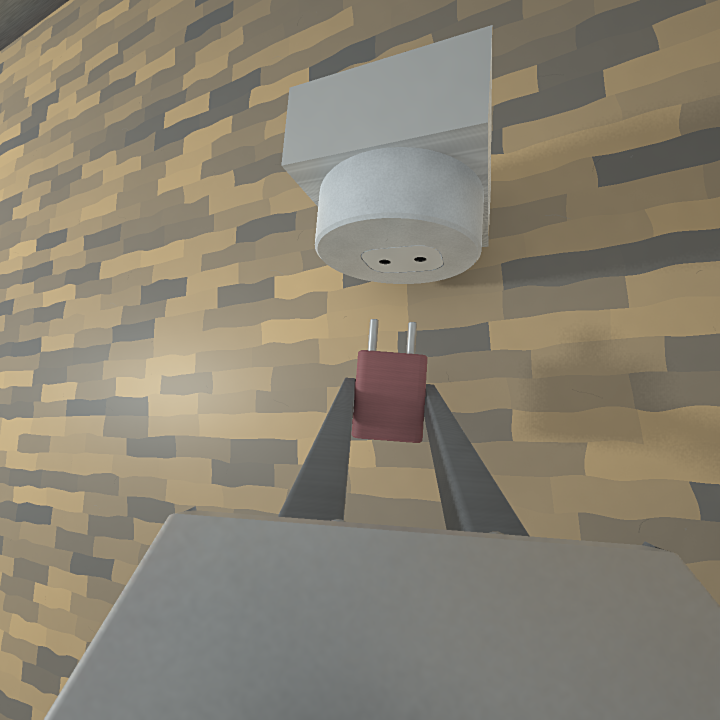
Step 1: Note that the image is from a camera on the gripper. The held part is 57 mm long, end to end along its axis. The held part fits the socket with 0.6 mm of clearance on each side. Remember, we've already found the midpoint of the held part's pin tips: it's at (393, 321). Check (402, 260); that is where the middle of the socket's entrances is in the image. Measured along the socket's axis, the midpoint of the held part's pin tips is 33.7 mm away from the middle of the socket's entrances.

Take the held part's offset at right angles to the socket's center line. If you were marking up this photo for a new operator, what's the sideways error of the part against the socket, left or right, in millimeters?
Left, 2.3 mm

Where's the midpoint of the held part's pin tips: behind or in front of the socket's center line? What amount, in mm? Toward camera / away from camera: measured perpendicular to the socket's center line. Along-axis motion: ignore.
in front, 6.7 mm

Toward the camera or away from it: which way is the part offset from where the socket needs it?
Toward

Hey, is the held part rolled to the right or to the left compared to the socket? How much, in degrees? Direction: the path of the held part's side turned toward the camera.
right, 21.7°
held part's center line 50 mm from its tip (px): (386, 423)
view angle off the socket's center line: 67.8°
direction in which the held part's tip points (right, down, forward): [0.08, -0.99, 0.09]
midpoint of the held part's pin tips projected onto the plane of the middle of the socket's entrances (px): (398, 255)
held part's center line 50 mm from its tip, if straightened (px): (386, 423)
